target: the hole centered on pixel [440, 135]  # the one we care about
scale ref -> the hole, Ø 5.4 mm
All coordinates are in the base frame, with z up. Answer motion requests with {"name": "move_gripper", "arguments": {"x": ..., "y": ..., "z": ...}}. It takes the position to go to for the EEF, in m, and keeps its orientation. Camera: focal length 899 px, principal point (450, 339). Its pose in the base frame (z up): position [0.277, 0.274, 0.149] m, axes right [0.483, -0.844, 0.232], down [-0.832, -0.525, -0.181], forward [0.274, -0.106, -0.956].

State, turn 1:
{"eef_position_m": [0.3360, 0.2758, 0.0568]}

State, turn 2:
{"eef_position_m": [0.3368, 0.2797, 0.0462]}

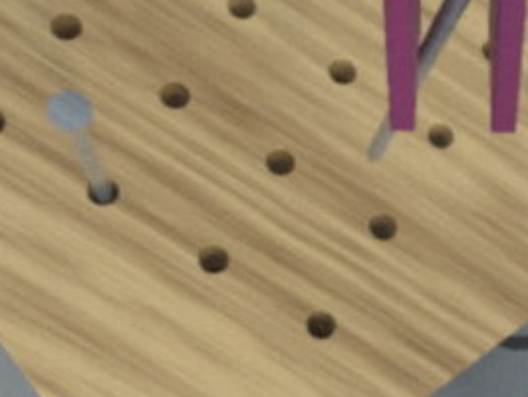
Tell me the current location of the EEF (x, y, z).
[0.3368, 0.2797, 0.0462]
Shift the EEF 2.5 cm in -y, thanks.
{"name": "move_gripper", "arguments": {"x": 0.3368, "y": 0.2547, "z": 0.0462}}
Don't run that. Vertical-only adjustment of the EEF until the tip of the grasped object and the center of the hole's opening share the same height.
{"name": "move_gripper", "arguments": {"x": 0.3368, "y": 0.2797, "z": 0.0175}}
